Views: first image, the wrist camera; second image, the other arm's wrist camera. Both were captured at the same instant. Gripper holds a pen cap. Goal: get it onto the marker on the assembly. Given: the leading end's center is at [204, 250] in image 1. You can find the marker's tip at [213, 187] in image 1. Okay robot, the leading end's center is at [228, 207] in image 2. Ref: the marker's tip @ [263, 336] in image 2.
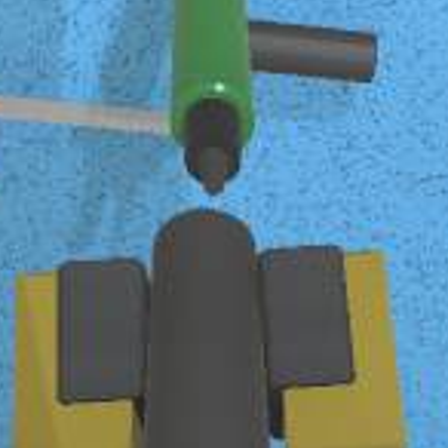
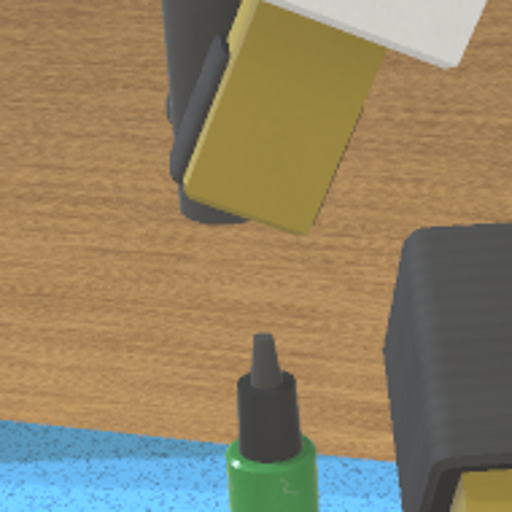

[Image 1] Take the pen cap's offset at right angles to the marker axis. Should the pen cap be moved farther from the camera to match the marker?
Yes
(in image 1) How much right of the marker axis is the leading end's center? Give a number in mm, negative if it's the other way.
-1.3
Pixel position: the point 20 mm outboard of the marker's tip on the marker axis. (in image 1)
[215, 276]
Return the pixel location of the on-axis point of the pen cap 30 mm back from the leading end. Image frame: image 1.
[206, 422]
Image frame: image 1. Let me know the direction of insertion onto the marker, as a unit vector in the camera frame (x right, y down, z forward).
[-0.08, -0.68, 0.73]
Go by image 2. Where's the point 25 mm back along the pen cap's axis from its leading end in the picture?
[214, 17]
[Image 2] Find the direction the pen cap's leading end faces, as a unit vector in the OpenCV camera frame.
[0.07, 0.87, 0.49]
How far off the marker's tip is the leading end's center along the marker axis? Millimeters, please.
19.2 mm
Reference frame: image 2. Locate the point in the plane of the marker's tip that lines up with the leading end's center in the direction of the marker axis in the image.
[238, 341]
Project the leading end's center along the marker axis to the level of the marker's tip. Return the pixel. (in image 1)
[204, 166]
